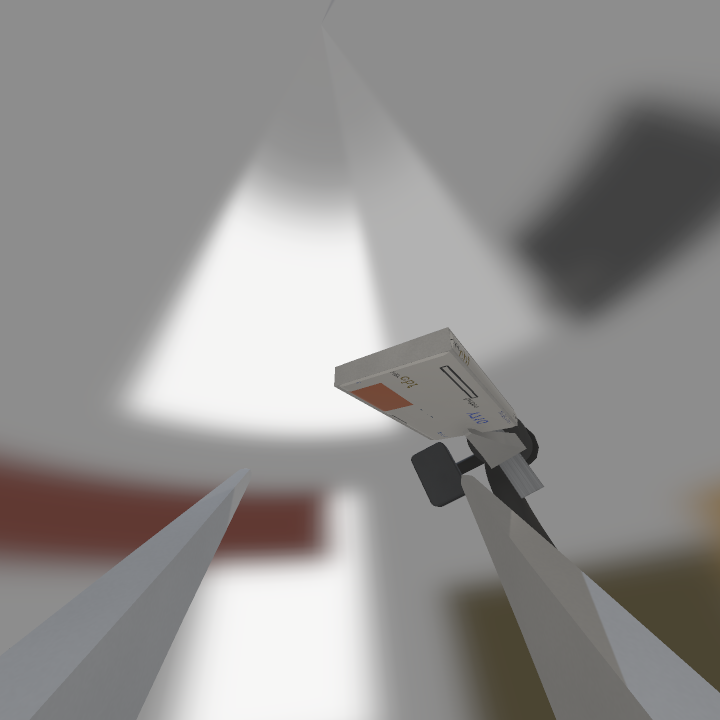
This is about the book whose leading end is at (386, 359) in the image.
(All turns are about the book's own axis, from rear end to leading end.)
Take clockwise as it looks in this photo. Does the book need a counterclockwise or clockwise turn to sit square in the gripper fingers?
Counterclockwise
